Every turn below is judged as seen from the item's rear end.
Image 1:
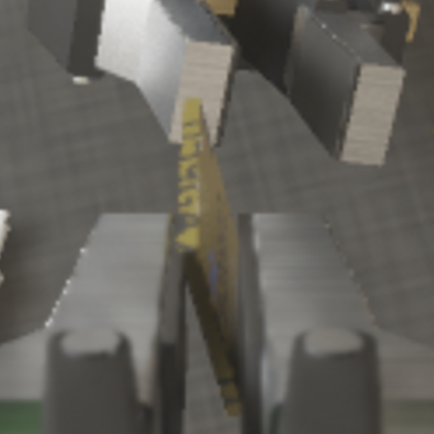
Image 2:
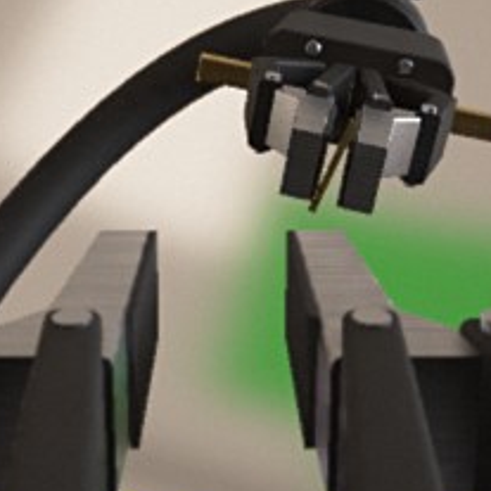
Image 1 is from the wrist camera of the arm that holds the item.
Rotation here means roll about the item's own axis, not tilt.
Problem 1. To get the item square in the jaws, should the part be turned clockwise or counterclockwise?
clockwise
